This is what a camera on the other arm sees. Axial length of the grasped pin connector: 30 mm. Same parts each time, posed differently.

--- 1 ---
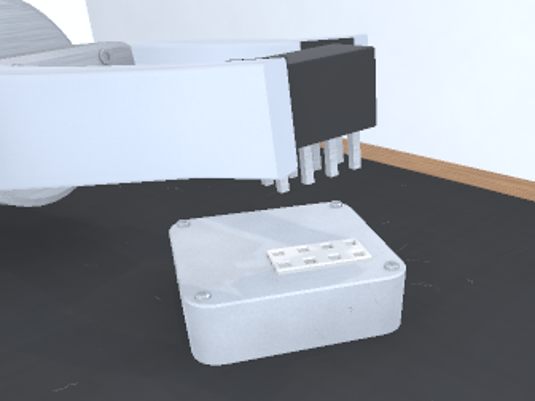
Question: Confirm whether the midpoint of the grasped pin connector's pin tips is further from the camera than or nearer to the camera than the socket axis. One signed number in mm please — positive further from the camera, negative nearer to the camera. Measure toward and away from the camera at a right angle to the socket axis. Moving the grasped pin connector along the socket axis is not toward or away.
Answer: -4.9
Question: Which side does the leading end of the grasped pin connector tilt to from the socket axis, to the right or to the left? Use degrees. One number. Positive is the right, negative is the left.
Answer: 5
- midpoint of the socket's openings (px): (318, 252)
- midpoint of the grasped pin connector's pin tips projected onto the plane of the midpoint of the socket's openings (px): (312, 260)

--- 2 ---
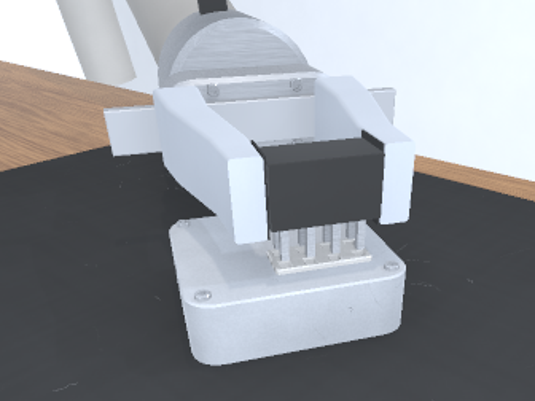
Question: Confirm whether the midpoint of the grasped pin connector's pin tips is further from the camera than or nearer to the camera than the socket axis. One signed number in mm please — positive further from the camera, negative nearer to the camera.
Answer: 0.0
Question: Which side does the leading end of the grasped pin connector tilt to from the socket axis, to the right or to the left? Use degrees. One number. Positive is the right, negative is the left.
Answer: 0
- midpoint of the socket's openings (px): (318, 252)
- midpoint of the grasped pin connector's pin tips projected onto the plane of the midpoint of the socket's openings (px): (318, 252)

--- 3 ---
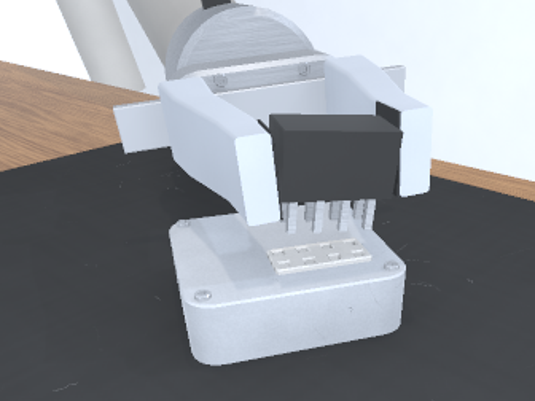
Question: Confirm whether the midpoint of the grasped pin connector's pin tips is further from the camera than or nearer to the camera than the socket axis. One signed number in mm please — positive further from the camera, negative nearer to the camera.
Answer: 0.7
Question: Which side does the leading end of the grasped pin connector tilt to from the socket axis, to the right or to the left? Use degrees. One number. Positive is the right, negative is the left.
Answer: -5
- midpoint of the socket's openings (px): (318, 252)
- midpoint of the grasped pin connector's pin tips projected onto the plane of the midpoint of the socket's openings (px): (324, 251)

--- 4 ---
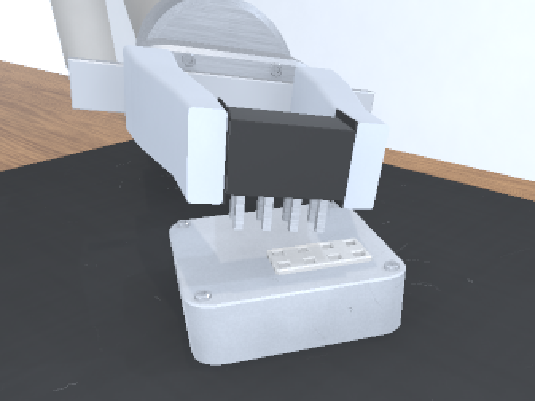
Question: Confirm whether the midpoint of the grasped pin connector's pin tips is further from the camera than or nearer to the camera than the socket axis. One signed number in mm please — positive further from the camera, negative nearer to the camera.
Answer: -3.2
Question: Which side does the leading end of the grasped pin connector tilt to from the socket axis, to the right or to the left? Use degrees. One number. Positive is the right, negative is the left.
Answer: -9
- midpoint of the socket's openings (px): (318, 252)
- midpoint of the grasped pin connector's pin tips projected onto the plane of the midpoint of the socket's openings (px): (278, 258)
